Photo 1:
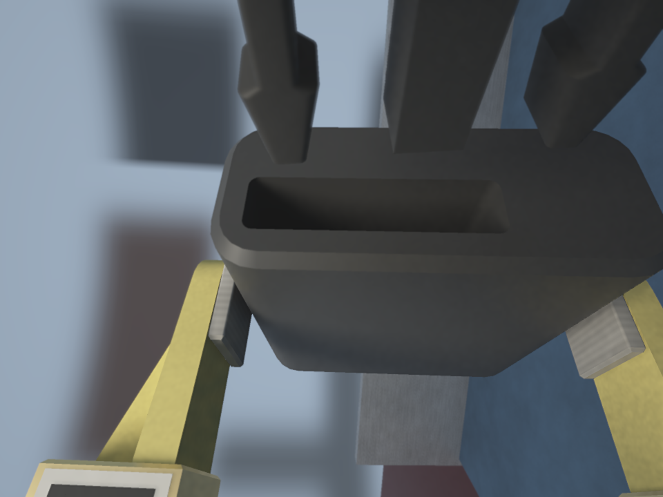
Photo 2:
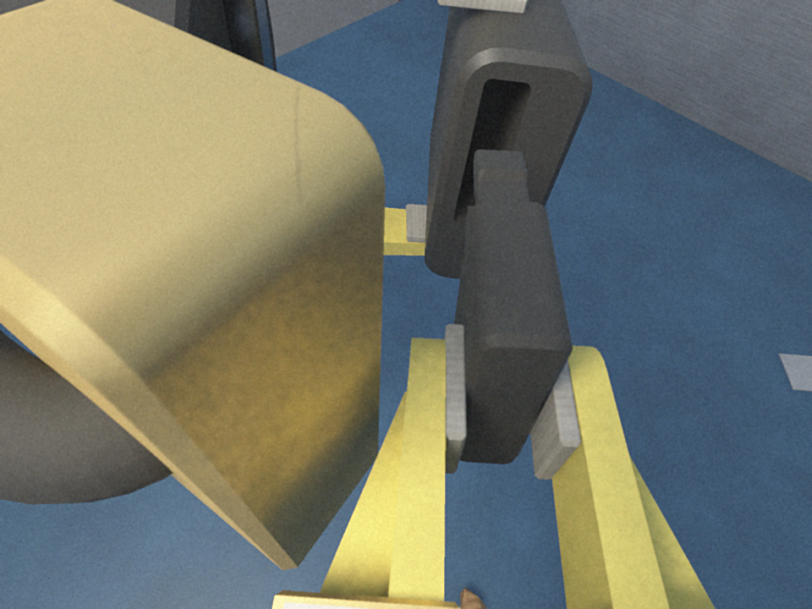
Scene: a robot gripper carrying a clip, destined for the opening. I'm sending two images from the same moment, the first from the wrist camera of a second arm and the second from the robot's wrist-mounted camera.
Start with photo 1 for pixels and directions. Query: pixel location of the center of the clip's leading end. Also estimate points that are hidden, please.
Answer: (420, 126)
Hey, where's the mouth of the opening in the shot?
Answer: (373, 203)
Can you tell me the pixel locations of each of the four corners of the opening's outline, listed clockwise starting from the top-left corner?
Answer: (249, 176), (499, 180), (511, 233), (240, 228)
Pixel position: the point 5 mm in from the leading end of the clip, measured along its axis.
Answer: (430, 81)
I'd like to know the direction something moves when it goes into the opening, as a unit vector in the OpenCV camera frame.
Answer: [0.02, 0.51, 0.86]
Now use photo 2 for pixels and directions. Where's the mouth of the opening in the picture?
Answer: (487, 162)
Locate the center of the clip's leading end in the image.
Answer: (486, 218)
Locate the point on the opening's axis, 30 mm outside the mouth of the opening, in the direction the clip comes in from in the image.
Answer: (496, 277)
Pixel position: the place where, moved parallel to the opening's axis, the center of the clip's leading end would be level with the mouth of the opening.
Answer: (484, 177)
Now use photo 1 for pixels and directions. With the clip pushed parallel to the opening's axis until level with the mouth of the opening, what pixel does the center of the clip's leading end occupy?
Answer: (402, 202)
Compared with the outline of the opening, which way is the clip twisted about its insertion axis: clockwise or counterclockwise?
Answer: It's twisted counterclockwise.
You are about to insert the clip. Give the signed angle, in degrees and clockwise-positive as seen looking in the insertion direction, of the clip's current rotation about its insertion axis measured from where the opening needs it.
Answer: -5°
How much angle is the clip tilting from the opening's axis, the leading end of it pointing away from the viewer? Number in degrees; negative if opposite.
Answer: 0
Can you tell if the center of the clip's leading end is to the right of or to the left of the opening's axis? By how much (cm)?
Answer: 0.36 cm right
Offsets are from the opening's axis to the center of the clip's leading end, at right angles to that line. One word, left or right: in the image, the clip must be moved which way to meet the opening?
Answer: left
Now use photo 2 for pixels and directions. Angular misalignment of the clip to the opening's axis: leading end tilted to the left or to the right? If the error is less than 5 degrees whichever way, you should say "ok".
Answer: ok
